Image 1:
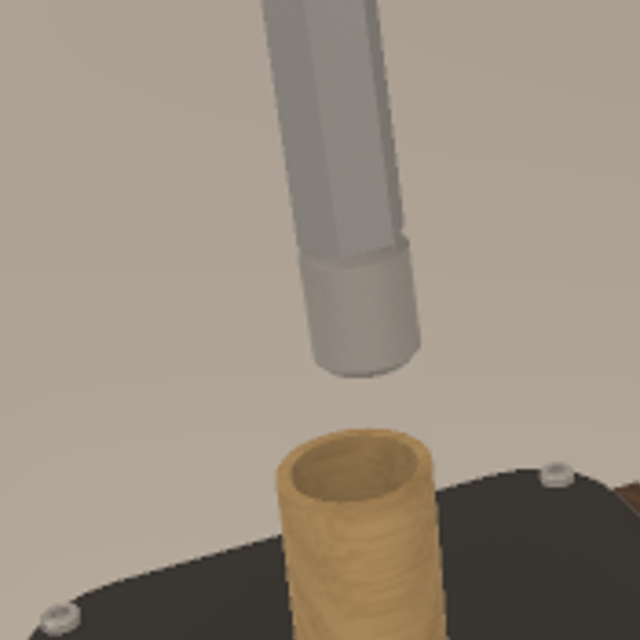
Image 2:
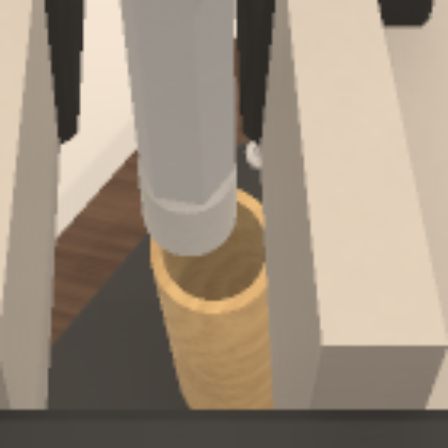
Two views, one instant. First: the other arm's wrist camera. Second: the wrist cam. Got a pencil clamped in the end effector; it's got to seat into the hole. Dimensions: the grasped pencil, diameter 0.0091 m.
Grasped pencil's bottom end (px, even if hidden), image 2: (190,214)
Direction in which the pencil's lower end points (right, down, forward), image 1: [0.09, 0.95, 0.31]
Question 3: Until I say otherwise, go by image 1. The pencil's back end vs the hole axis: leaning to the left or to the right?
Left
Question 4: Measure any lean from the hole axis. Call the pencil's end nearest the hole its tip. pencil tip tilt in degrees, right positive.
2
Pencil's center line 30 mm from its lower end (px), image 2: (179,49)
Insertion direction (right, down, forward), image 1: [0.05, 0.94, 0.34]
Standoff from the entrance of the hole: 10.1 mm
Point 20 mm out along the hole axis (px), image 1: (332,254)
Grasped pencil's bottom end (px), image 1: (368,359)
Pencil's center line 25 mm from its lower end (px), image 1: (329,72)
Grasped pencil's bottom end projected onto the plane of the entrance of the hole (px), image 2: (198,259)
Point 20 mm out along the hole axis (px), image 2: (199,151)
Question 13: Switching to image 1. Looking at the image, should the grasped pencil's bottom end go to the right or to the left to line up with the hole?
Left
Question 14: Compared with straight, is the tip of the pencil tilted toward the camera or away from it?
The tip is tilted 2° toward the camera.
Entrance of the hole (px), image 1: (354,467)
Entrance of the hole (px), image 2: (214,246)
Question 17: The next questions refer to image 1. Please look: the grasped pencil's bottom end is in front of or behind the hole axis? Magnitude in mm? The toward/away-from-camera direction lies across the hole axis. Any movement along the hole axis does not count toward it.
Behind, 0.1 mm
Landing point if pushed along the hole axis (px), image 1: (378,464)
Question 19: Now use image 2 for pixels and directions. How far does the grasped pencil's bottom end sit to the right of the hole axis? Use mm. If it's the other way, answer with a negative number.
-1.8
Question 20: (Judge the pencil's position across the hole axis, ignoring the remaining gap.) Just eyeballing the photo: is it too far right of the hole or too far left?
It's too far left.
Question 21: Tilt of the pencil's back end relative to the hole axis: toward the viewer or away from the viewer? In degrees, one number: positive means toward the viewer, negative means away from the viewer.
1
